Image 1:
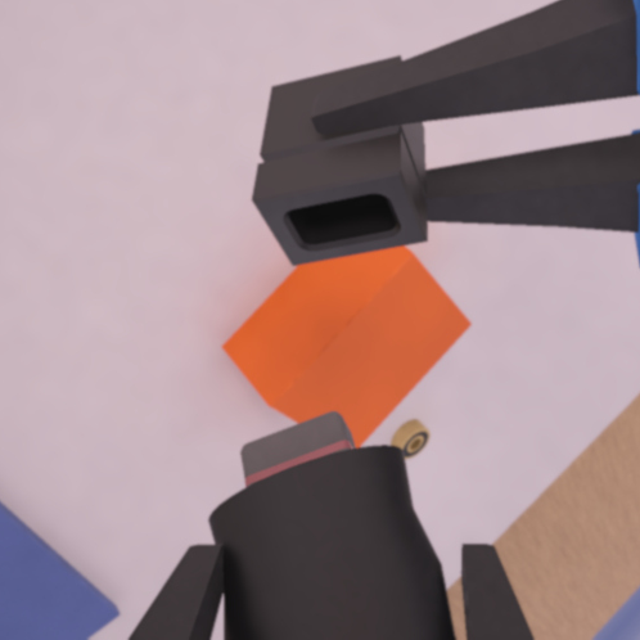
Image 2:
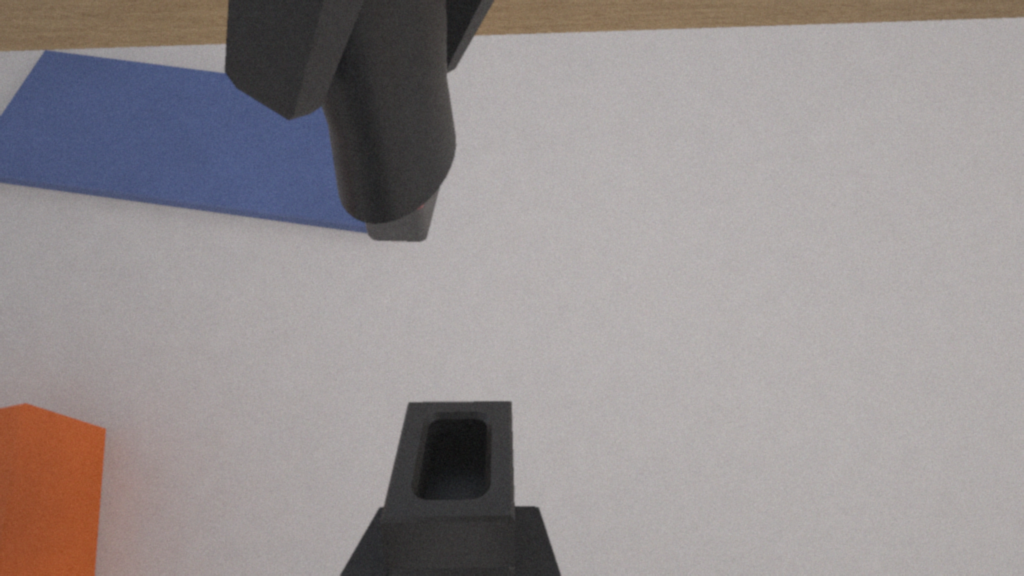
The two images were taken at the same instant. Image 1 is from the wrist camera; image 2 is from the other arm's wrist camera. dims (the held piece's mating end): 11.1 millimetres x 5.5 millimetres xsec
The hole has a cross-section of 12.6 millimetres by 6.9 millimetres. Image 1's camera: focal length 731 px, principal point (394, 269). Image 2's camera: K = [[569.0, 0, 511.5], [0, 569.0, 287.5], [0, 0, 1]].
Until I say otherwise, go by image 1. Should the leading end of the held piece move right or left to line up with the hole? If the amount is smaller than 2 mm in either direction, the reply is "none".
right

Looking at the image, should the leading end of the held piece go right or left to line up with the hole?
right

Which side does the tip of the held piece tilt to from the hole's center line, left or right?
left

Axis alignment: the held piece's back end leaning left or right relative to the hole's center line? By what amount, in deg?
right, 16°

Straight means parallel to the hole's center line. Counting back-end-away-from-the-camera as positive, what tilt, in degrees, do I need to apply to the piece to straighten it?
7 degrees

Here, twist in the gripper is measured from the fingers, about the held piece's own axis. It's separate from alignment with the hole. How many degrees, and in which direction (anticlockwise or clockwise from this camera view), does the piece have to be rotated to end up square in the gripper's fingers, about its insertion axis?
12°, clockwise

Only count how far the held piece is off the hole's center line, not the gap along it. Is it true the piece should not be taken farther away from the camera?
Yes

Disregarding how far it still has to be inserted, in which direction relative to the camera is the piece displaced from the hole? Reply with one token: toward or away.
away

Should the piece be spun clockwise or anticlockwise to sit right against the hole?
anticlockwise

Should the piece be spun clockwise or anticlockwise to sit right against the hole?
anticlockwise
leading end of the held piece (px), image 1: (296, 438)
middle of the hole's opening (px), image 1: (342, 223)
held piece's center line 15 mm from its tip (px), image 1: (327, 576)
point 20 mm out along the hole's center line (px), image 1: (333, 362)
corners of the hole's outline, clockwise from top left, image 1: (284, 214), (383, 194), (399, 232), (305, 250)
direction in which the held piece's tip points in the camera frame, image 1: [-0.28, -0.70, 0.66]
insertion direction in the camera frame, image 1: [0.00, -0.78, 0.63]
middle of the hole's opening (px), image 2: (454, 451)
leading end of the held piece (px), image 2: (408, 207)
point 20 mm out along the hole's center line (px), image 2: (445, 288)
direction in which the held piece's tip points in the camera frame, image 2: [0.00, 0.73, 0.69]
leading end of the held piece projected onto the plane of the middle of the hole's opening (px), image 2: (425, 421)
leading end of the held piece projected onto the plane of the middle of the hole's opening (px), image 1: (314, 250)

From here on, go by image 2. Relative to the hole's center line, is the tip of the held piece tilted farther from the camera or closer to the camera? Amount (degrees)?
farther, 17°
